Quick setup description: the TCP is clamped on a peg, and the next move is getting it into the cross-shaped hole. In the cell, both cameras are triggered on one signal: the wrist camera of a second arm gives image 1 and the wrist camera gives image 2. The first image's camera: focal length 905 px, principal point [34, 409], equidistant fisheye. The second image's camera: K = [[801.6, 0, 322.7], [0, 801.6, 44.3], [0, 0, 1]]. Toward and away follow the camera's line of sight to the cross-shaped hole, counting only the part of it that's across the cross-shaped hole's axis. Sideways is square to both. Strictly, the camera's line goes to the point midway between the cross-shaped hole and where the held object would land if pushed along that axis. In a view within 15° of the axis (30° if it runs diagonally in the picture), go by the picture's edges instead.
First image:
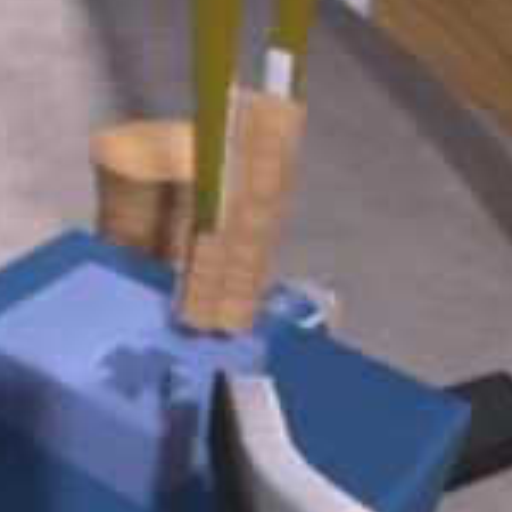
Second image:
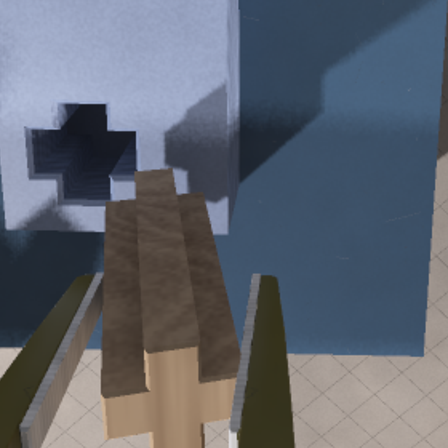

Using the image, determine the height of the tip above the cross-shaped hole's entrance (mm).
8.7
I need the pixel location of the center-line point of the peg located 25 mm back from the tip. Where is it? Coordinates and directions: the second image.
[163, 285]
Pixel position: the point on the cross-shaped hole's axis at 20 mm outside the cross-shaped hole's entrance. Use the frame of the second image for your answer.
[49, 200]
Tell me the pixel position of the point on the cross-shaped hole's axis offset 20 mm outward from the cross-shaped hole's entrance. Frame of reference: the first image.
[146, 293]
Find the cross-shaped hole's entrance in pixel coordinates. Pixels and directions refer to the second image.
[83, 154]
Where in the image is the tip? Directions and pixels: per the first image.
[211, 319]
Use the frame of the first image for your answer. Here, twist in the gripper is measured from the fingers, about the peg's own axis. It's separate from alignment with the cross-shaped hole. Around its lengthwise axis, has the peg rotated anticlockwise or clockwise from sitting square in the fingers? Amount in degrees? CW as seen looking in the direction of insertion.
0°
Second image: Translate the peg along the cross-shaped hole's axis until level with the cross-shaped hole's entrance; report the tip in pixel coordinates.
[164, 191]
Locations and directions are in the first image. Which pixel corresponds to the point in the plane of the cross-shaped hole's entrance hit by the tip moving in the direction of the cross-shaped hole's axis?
[208, 349]
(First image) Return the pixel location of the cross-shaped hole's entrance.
[142, 366]
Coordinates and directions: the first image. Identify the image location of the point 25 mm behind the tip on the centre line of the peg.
[235, 217]
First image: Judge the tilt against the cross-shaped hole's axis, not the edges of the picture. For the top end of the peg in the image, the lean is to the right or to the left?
right
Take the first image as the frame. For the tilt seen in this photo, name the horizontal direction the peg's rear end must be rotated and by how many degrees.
Left, 8°
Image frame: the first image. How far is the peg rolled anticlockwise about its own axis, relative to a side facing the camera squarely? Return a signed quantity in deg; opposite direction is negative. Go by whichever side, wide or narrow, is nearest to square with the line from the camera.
-26
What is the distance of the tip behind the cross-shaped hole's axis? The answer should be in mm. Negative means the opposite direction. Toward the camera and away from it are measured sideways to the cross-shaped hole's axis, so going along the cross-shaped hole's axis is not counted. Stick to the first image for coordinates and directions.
+8.9
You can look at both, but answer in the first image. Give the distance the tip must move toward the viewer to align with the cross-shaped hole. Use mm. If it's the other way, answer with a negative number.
+8.9
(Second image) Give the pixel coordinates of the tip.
[155, 212]
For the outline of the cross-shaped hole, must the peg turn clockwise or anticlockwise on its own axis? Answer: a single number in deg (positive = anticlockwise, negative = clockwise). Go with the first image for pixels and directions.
-1
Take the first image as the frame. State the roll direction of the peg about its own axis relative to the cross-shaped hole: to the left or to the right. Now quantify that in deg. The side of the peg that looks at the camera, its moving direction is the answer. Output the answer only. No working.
1° right
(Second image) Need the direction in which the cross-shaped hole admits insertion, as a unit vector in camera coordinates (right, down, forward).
[0.00, -0.27, 0.96]
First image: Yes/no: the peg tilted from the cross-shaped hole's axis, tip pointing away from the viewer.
No
